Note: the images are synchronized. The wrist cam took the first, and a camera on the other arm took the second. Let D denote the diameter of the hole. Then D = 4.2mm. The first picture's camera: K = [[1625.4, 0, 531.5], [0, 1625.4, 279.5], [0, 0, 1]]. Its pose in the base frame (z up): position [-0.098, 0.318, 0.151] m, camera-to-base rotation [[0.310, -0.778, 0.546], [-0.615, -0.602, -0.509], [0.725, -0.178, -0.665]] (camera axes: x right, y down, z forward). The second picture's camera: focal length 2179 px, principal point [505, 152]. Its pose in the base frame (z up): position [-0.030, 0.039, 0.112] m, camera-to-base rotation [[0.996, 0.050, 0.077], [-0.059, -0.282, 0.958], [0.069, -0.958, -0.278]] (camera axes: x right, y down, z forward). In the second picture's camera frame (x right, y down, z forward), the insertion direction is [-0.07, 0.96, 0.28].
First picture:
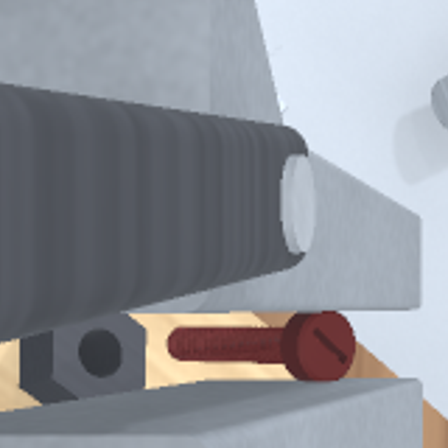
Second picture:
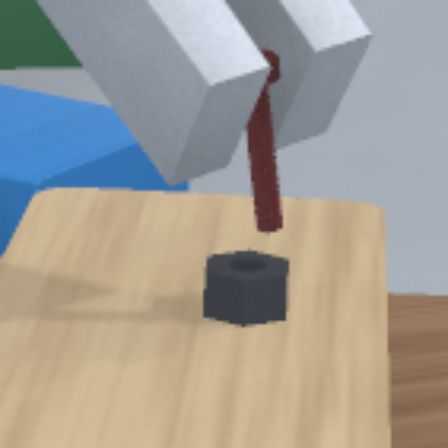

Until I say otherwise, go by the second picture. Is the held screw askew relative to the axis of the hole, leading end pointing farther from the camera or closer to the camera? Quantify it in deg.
5° farther

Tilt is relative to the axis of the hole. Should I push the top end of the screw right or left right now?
Right

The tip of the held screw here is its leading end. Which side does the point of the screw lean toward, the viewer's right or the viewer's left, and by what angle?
The viewer's right, 8°

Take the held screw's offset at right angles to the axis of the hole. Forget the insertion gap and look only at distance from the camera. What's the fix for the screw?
Move it away from the camera.

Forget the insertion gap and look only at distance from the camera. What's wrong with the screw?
Too close to the camera.

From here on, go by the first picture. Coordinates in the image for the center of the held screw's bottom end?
[180, 343]

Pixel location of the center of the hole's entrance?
[100, 353]

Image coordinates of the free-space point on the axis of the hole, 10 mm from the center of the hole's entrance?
[169, 334]

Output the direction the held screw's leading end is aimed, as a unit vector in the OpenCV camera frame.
[-0.73, 0.02, 0.68]

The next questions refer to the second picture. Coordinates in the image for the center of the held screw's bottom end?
[270, 227]

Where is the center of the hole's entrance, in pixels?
[247, 265]

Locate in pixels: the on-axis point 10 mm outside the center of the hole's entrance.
[250, 178]

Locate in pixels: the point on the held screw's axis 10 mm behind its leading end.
[260, 141]

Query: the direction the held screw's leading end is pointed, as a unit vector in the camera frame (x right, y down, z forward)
[0.06, 0.93, 0.37]

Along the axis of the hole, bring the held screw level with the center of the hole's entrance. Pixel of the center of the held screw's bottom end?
[268, 276]

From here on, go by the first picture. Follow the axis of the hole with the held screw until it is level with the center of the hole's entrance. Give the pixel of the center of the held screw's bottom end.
[142, 353]

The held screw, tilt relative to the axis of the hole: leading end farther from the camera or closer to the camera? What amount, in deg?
2° farther

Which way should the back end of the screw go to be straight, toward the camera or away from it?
Away from the camera, by 2°.
